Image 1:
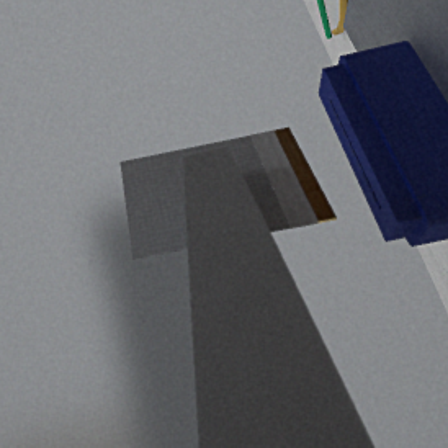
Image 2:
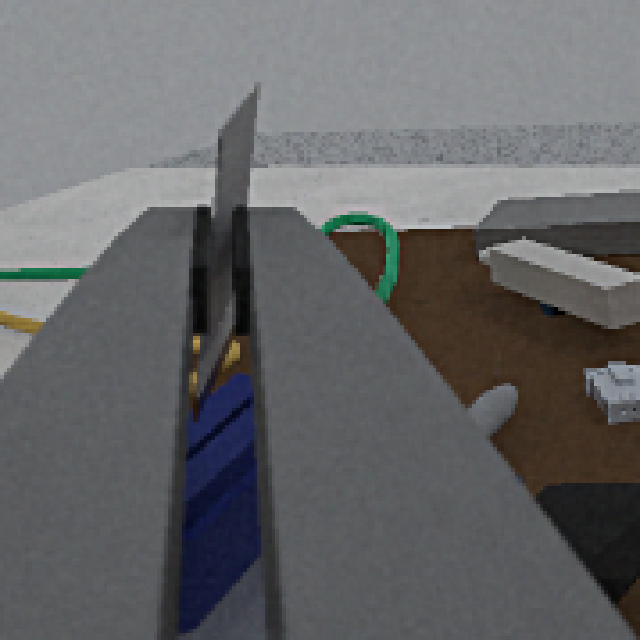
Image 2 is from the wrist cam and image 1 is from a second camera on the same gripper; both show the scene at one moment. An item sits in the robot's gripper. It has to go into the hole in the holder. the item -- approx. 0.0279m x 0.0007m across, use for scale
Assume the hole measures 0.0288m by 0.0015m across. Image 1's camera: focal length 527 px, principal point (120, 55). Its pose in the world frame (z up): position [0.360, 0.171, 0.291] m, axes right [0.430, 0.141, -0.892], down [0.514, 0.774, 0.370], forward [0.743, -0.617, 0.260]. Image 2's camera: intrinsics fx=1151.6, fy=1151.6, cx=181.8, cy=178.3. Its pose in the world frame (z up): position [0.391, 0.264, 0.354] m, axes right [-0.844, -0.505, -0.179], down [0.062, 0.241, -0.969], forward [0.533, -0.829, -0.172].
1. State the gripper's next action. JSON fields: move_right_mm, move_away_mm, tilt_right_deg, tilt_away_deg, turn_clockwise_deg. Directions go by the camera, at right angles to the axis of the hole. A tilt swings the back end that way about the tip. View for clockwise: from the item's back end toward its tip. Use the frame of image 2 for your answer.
{"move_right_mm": 0.3, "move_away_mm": 3.1, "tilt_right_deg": -3, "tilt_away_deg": 2, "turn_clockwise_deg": 17}

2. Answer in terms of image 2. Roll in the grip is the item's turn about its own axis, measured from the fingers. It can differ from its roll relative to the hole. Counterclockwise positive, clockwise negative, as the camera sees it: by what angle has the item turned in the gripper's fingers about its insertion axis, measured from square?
-12°
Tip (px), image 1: (310, 169)
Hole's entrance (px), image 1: (352, 149)
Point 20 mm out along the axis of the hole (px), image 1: (268, 168)
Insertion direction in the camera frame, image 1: [0.97, -0.23, -0.07]
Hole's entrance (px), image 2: (214, 430)
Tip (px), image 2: (215, 377)
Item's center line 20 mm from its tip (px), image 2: (226, 257)
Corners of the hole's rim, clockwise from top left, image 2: (164, 470), (252, 393), (259, 396), (172, 473)
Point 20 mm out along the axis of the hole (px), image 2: (219, 314)
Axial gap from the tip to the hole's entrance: 11.0 mm
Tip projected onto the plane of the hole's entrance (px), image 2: (212, 440)
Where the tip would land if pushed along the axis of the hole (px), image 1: (358, 158)

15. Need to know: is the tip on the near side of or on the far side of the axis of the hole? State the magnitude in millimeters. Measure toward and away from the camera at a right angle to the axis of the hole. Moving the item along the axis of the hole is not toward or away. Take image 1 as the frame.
2.2 mm to the near side

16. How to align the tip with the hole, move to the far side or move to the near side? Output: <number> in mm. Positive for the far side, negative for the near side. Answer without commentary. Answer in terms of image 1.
+2.2

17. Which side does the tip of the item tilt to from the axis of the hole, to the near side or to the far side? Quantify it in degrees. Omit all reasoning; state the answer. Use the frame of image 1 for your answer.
3° to the far side

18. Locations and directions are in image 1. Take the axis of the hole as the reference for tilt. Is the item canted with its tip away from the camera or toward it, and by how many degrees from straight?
Tip away from the camera, 3°
